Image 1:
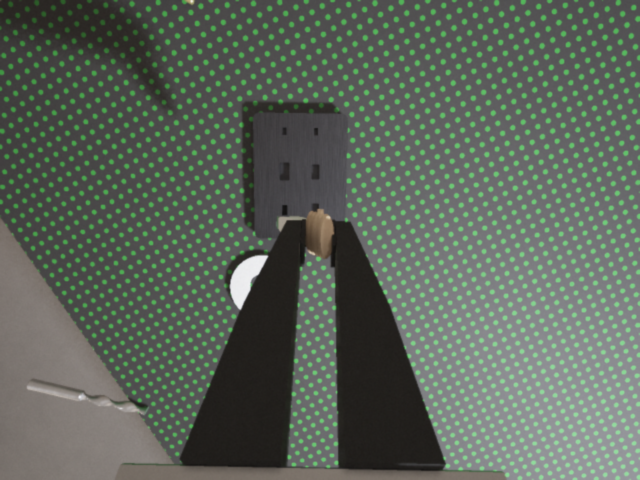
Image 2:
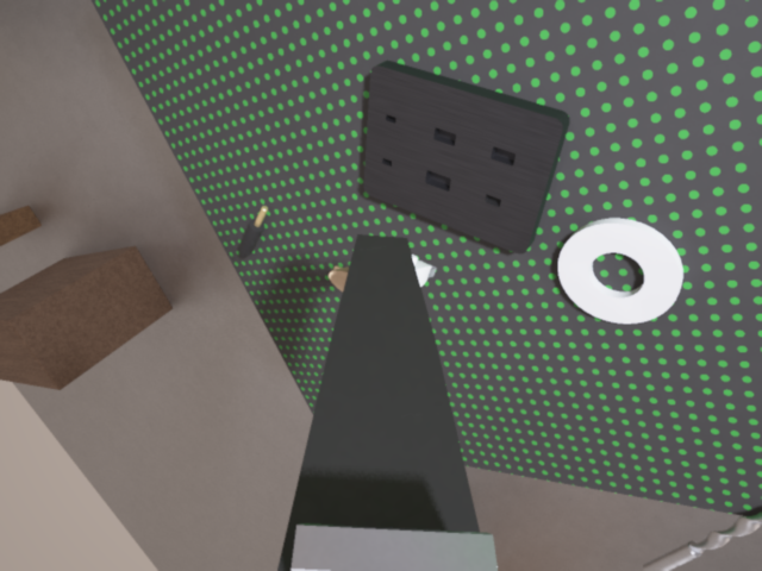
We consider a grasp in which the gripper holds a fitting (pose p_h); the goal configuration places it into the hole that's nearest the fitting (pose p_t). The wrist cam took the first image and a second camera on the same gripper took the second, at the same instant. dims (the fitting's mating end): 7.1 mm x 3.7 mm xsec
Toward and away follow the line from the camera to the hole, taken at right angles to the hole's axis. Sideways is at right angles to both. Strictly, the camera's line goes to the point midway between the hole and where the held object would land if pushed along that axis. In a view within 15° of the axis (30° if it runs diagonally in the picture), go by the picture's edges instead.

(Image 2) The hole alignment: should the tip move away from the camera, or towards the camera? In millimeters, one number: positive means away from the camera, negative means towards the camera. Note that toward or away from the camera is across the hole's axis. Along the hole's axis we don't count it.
2.8

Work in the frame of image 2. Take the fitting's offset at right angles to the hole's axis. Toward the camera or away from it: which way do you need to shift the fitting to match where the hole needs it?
Away

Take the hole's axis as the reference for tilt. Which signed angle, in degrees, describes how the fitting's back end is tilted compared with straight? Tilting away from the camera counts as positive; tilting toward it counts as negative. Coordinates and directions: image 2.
-25°

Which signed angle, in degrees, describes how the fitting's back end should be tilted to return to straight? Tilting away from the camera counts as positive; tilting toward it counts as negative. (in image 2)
+25°
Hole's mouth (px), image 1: (284, 210)
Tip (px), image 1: (279, 221)
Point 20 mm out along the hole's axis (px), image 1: (281, 213)
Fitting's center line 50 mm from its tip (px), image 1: (319, 234)
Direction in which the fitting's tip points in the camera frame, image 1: [-0.46, -0.16, 0.88]
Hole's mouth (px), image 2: (492, 200)
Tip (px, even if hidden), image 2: (428, 268)
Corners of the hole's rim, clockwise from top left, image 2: (486, 194), (501, 199), (499, 207), (484, 201)
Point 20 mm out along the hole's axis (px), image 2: (474, 220)
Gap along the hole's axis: 64.4 mm
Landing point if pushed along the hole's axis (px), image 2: (495, 195)
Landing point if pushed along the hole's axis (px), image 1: (288, 211)

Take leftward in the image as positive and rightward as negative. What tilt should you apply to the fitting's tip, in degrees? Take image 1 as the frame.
-27°

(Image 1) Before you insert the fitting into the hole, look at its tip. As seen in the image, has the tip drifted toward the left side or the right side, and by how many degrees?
The left side, 27 degrees
